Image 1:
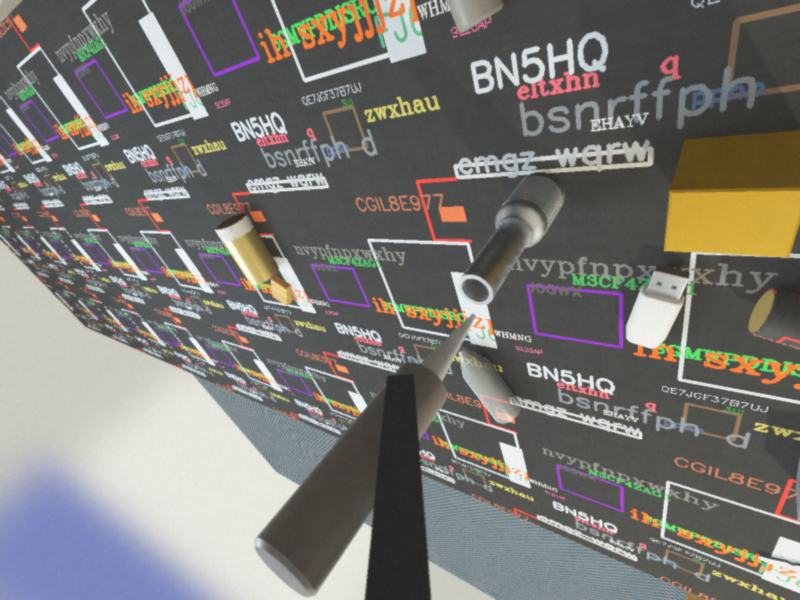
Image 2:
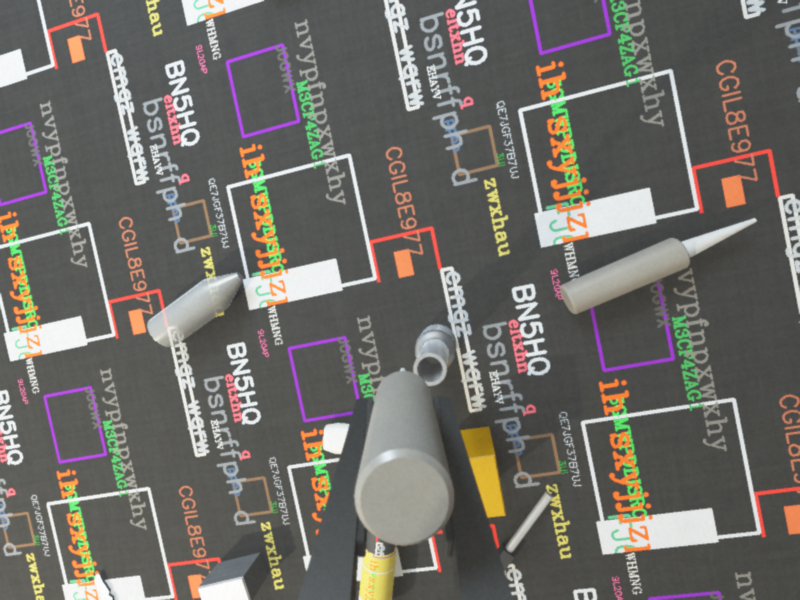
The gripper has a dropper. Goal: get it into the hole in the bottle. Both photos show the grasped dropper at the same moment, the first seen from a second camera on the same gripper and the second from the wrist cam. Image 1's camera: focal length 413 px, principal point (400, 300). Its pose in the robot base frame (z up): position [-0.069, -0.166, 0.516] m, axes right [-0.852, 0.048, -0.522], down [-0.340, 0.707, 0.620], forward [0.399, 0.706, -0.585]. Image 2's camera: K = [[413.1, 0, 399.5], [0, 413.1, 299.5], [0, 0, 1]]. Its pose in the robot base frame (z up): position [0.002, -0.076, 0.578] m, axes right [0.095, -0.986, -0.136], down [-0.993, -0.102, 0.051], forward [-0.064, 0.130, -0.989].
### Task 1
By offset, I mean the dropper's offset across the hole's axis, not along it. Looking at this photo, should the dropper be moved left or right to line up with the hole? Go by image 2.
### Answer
It should be moved right.
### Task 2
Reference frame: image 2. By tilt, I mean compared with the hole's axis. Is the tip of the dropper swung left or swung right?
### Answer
It's swung left.
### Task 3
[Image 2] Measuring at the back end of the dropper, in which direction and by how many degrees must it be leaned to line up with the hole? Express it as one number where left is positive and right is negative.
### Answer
+8°
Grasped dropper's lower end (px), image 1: (473, 315)
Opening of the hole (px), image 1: (475, 290)
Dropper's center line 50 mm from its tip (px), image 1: (396, 417)
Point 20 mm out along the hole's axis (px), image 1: (447, 329)
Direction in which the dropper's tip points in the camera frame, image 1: [0.53, -0.52, 0.67]
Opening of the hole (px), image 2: (429, 369)
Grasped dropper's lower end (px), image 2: (403, 370)
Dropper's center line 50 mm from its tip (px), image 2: (403, 412)
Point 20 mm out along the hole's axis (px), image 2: (426, 382)
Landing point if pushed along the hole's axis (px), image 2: (403, 369)
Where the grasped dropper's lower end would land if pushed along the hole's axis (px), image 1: (475, 312)
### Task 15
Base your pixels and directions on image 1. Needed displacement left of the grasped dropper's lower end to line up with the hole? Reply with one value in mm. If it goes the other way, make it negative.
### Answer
4.3
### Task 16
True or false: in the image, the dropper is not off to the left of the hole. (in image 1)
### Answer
True
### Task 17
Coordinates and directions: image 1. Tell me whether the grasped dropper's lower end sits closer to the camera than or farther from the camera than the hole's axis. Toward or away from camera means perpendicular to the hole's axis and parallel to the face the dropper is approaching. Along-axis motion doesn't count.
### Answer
Farther
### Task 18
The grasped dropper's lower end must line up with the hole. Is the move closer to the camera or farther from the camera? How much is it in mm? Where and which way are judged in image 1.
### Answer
Closer, 9.2 mm
